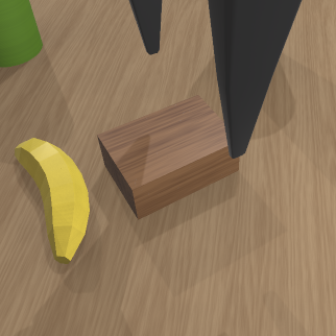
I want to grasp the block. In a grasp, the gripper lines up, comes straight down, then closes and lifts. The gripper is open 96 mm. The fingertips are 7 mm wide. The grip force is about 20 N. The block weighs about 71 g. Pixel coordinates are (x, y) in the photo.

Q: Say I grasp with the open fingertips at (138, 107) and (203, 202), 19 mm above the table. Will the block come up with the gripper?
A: Yes.
